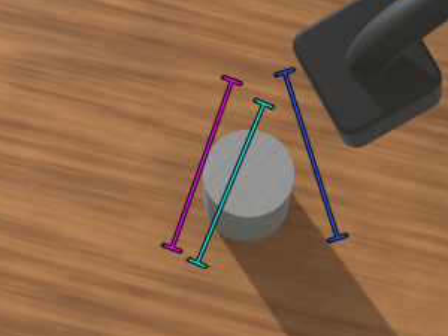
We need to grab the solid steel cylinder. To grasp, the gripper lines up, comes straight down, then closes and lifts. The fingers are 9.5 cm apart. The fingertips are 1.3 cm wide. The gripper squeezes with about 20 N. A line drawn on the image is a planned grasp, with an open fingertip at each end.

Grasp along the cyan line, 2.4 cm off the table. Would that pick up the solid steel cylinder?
Yes
